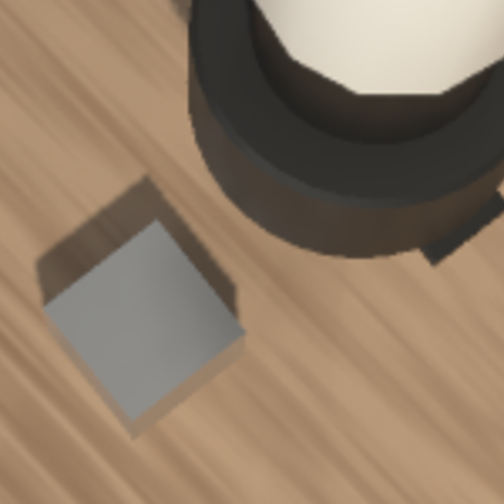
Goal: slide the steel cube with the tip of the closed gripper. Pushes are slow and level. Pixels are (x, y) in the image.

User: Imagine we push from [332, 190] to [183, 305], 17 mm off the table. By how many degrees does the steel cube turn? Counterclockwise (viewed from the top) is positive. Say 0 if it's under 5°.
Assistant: 0

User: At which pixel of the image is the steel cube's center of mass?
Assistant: [145, 332]

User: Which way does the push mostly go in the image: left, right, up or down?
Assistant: left
